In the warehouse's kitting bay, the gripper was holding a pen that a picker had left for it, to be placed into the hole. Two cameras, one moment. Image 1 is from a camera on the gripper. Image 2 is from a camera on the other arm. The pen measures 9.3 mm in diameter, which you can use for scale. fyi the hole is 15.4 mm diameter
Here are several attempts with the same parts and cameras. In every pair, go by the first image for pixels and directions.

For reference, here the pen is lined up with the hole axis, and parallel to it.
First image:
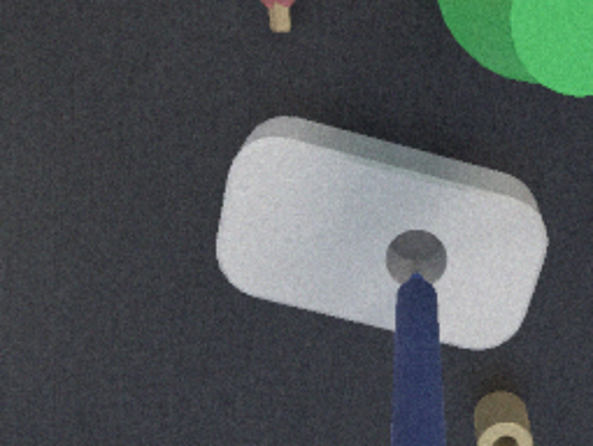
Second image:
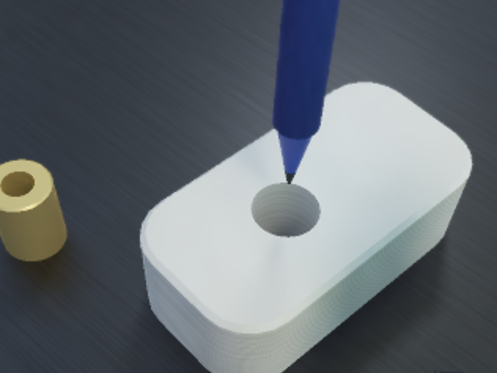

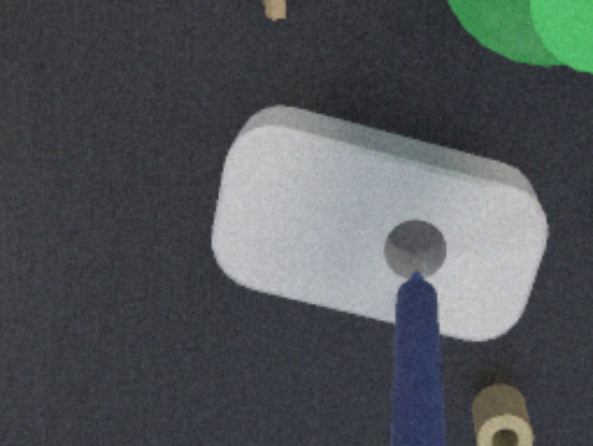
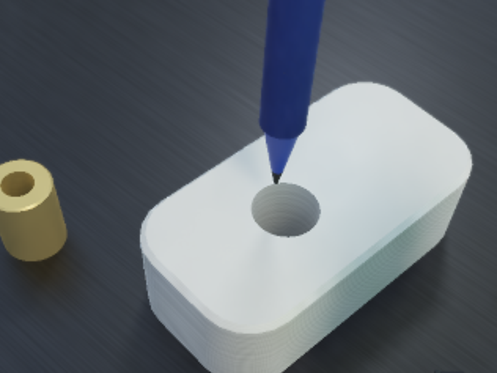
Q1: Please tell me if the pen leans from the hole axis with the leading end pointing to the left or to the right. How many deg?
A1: right, 1.1 deg
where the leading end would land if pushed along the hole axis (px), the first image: [415, 262]
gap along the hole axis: 6.8 mm

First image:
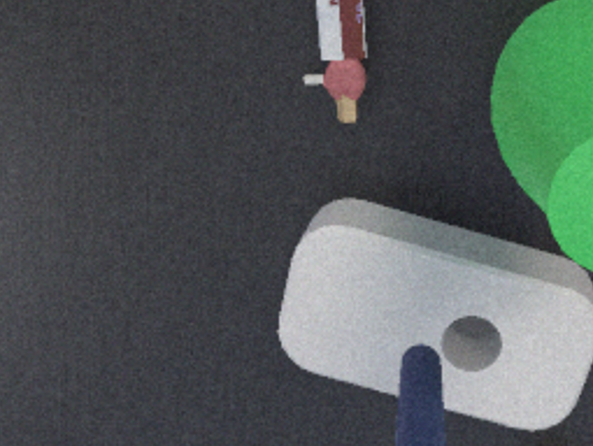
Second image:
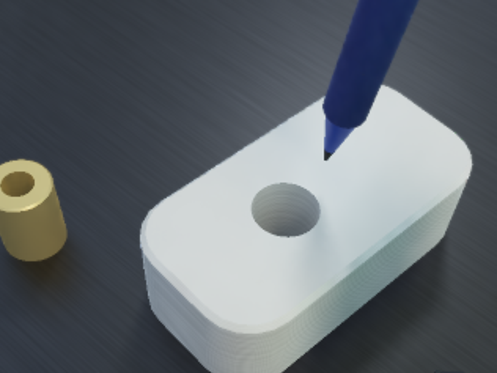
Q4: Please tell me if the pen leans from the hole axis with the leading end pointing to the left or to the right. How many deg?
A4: left, 3.1 deg
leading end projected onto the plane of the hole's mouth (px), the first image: [422, 334]
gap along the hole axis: 6.5 mm

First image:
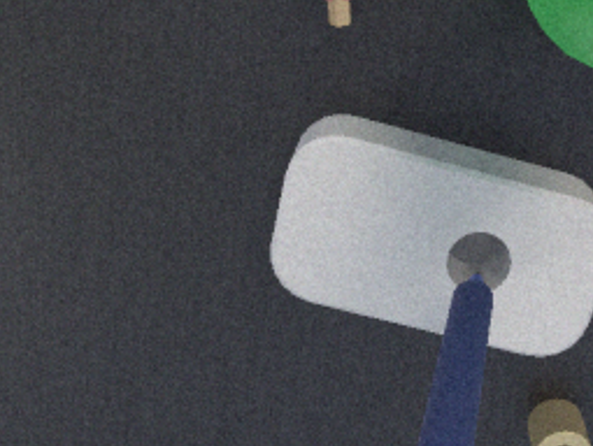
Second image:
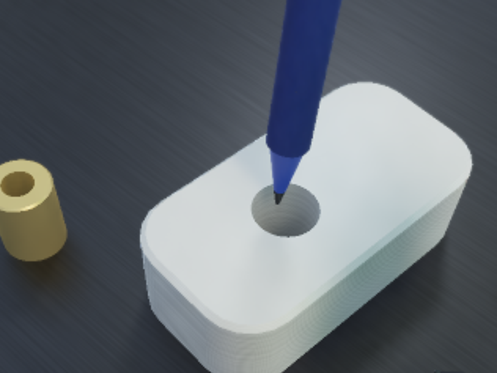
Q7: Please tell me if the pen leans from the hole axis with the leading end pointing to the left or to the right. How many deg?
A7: right, 6.7 deg
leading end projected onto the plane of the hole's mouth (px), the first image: [477, 272]
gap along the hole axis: 0.2 mm

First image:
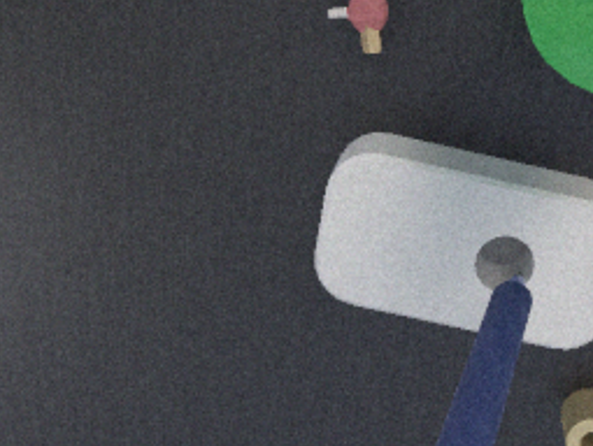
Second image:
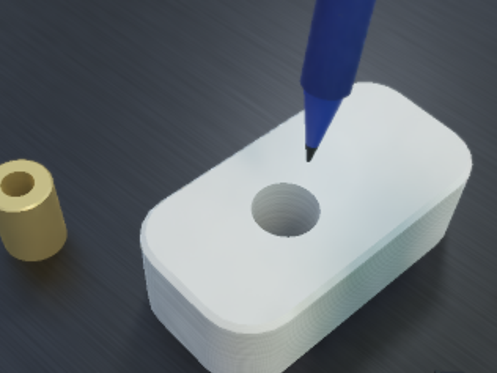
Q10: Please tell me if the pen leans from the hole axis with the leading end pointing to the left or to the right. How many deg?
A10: right, 8.2 deg
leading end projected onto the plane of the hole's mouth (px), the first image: [516, 245]
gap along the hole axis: 21.3 mm
